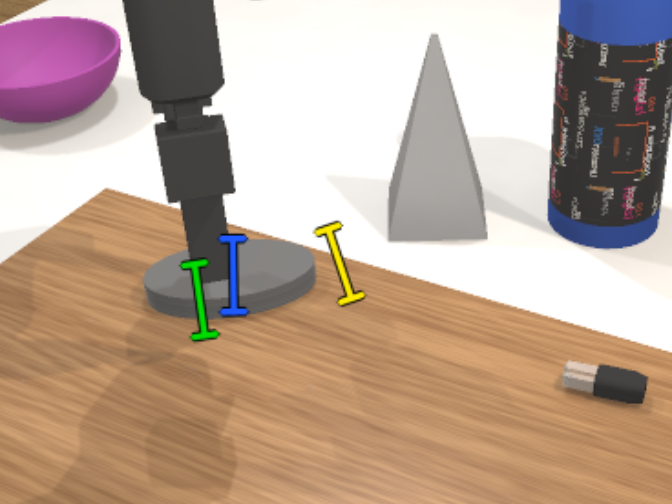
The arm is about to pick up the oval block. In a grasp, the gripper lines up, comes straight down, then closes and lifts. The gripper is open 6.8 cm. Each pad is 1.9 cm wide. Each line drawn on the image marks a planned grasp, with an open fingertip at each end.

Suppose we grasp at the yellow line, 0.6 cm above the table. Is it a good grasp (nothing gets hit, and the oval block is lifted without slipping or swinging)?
No.
